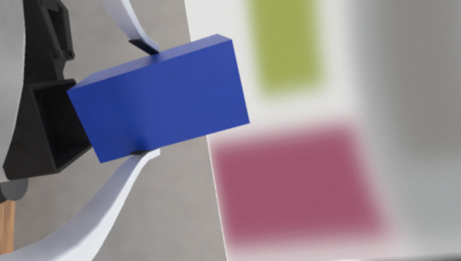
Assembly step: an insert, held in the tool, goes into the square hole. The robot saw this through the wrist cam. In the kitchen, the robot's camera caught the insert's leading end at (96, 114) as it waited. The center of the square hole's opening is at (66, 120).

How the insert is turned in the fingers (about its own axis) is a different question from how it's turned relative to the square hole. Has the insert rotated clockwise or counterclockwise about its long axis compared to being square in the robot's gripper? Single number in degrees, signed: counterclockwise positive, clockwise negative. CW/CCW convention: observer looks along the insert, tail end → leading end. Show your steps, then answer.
Across its leading end, its midline runs from (81, 81) to (109, 145)
Square in the fingers, that would run from (86, 80) to (105, 149)
So it's rolled about 21° counterclockwise
So: 21
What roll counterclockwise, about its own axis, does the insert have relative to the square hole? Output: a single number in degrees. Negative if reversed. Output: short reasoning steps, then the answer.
Across its leading end, its midline runs from (81, 81) to (109, 145)
Matched to the square hole, that would run from (83, 80) to (107, 147)
So it's rolled about 11° counterclockwise
So: 11
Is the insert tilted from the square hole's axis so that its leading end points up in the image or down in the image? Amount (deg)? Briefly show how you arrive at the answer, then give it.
Leading end at (96, 114)
50 mm back along its center line: (187, 87)
If it were straight, that would be at (189, 97)
The difference has a component of 9.6 px up in the image
At about 2.0 px/mm, that's 9.6 / 2.0 = 4.8 mm
Its tail end leans asin(4.8 / 50) = 6° that way, so its leading end points down in the image
So: down, 6°
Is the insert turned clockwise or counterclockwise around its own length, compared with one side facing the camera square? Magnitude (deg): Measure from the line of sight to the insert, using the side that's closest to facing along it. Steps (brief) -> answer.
Across its leading end, its midline runs from (81, 81) to (109, 145)
Square to the camera, that would run from (84, 80) to (106, 148)
So it's rolled about 15° counterclockwise
So: counterclockwise, 15°
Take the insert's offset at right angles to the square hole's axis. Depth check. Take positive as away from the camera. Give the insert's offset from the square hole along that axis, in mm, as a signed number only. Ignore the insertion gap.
+6.1
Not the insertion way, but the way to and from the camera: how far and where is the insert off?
6.1 mm too far from the camera
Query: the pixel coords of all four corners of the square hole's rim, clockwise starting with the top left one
(32, 87), (74, 81), (91, 144), (56, 170)
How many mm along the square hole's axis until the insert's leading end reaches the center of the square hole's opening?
13.6 mm
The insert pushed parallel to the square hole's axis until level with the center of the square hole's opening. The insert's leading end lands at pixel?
(72, 119)
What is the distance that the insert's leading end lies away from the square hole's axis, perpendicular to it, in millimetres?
6.1 mm
